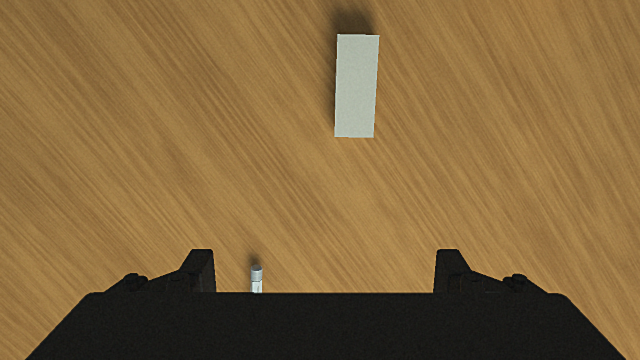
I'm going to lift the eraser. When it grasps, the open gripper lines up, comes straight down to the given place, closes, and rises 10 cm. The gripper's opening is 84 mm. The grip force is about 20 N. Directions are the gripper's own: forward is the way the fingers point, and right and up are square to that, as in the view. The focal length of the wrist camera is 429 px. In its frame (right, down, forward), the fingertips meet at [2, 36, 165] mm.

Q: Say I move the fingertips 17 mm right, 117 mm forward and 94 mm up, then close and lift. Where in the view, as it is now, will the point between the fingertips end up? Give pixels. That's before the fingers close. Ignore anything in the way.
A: [354, 24]

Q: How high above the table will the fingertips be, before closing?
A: 6 mm

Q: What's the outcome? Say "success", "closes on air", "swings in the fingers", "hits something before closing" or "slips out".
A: success

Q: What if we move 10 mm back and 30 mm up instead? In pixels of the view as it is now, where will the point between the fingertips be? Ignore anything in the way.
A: [324, 211]

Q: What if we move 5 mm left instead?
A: [310, 273]

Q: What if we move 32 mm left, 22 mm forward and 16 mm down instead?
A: [253, 279]

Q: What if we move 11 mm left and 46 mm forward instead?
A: [301, 225]
